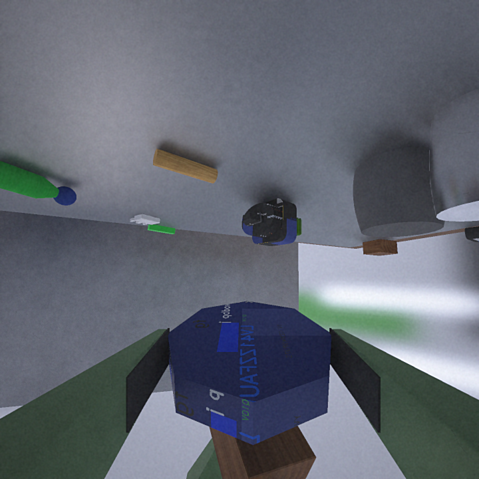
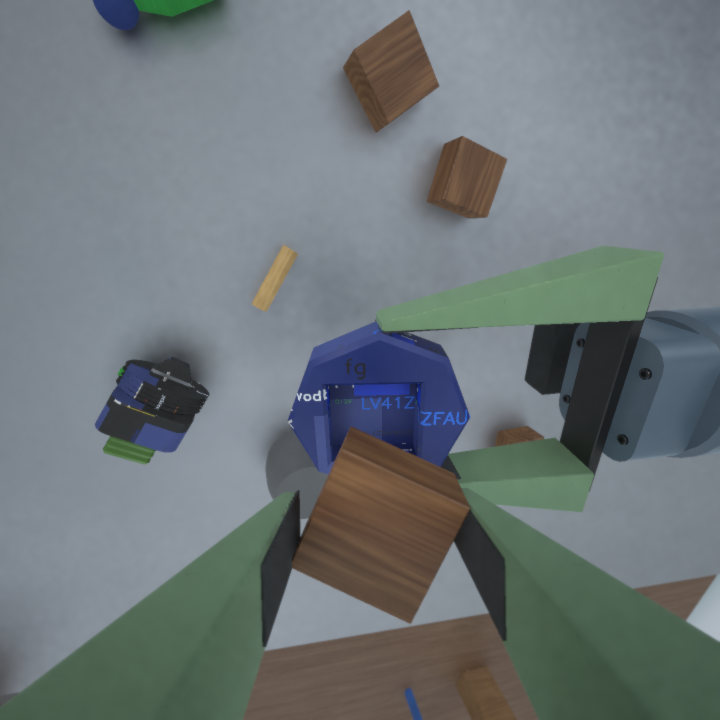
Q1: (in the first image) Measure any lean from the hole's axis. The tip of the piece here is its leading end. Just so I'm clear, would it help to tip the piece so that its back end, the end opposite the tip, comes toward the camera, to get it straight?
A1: Yes
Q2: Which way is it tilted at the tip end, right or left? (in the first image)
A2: right
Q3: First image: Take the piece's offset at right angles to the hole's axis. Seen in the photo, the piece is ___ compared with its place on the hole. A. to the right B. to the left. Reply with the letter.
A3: A
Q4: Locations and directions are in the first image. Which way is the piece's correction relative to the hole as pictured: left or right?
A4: Left
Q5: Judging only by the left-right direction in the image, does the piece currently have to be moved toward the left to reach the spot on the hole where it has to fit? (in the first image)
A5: Yes
